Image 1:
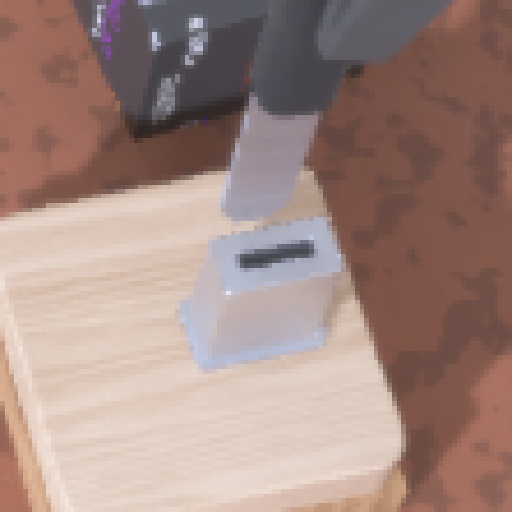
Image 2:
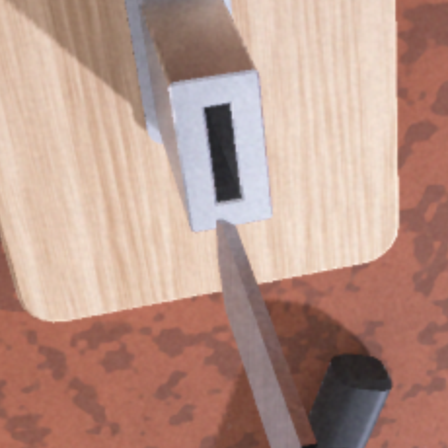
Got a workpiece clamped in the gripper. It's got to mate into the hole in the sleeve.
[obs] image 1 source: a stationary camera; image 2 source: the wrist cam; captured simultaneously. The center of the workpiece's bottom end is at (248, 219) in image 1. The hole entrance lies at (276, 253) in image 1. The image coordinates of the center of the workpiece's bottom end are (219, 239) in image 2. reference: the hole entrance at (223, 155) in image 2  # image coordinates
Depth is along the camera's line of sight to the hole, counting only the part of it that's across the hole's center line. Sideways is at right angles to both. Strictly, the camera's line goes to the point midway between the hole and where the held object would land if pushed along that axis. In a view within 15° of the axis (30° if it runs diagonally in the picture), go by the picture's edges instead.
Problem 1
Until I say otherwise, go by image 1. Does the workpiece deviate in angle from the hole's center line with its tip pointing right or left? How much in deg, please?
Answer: 0.0°
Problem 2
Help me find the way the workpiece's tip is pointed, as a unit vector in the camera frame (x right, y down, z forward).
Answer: [-0.01, 0.44, 0.90]
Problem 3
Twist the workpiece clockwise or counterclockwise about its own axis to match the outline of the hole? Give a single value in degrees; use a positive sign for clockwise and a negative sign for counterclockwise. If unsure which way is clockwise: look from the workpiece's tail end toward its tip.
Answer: -4.8
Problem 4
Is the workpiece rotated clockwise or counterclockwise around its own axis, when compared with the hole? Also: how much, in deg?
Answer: clockwise, 4.8°
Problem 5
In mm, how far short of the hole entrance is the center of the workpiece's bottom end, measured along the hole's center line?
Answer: 12 mm
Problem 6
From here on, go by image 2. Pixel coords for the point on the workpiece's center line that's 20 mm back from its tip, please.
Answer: (247, 316)
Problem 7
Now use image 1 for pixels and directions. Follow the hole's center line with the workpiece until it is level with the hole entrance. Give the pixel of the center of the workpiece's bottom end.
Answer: (240, 244)
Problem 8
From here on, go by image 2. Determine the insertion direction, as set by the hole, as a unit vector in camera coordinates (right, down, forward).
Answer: [-0.27, -0.64, 0.71]
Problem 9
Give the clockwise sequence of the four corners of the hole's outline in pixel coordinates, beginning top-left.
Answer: (204, 108), (230, 104), (242, 199), (217, 203)
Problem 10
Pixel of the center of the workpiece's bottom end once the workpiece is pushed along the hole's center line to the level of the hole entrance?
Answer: (205, 198)
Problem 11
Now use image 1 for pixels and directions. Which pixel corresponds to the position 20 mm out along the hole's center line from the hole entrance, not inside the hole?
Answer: (292, 210)
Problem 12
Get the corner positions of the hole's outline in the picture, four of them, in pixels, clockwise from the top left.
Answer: (236, 253), (311, 237), (317, 254), (242, 269)
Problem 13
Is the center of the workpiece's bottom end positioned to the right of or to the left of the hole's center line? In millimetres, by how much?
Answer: left, 8 mm
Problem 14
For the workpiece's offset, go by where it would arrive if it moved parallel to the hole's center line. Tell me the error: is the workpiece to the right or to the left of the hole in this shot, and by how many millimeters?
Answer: To the left, 8 millimeters
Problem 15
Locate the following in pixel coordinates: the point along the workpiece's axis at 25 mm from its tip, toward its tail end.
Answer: (267, 162)
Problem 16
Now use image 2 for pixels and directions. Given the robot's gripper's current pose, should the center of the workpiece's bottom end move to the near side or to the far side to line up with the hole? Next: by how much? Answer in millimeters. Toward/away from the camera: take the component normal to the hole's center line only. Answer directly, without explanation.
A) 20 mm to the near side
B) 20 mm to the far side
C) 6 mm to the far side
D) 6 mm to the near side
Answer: D
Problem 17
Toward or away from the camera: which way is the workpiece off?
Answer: Away from the camera
